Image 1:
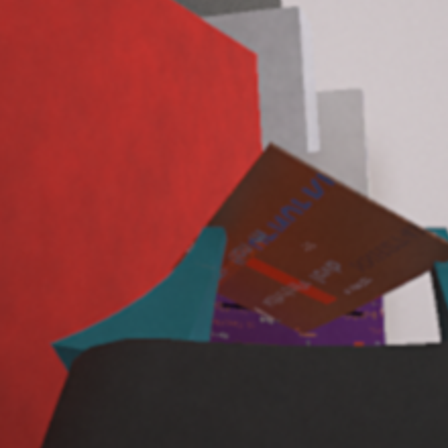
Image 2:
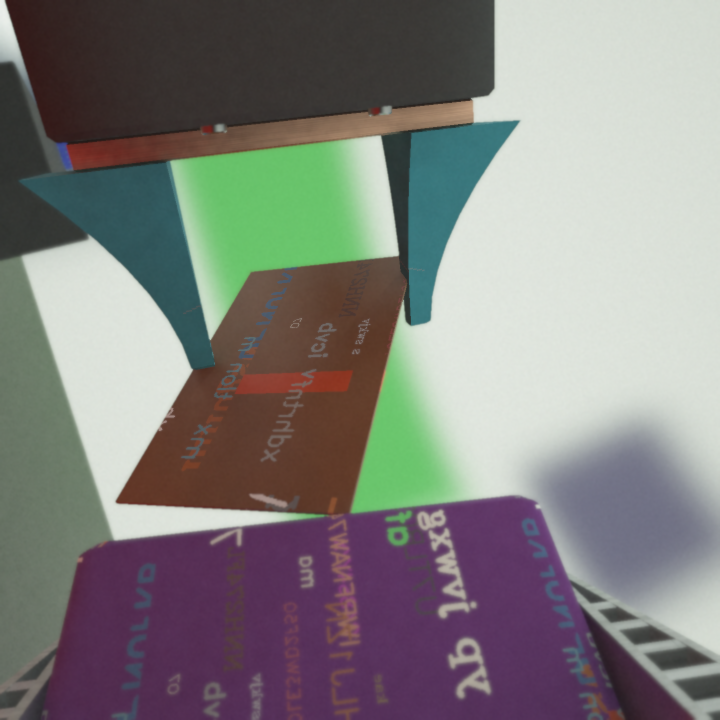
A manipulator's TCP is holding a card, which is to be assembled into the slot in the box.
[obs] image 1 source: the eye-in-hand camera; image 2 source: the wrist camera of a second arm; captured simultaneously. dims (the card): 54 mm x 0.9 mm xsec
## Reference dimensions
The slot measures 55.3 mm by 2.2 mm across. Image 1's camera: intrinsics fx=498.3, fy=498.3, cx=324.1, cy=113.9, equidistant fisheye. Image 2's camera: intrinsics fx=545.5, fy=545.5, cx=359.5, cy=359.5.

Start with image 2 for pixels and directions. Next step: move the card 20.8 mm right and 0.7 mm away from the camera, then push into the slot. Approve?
Not yet. Tilt the card's tail end 19 degrees left, pivoting on its leading end. Turn it 16 degrees counterclockwise, as seen from its tail end. Then make that move, and guide it straight in.
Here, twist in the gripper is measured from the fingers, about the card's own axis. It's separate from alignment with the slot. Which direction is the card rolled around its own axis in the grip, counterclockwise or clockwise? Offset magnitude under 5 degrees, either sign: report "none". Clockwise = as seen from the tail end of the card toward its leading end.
clockwise
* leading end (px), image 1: (239, 303)
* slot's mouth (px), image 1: (293, 310)
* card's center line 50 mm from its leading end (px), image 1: (302, 257)
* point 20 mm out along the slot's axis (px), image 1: (299, 295)
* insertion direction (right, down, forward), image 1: [-0.17, 0.62, 0.77]
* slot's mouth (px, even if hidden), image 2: (331, 560)
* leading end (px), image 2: (223, 509)
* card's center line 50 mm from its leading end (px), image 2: (294, 342)
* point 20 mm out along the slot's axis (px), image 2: (323, 471)
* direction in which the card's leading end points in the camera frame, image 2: [-0.21, 0.69, -0.69]
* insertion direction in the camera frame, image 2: [0.13, 0.71, -0.69]
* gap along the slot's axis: 12.2 mm
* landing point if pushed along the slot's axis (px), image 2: (220, 568)
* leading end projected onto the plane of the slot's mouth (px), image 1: (238, 312)
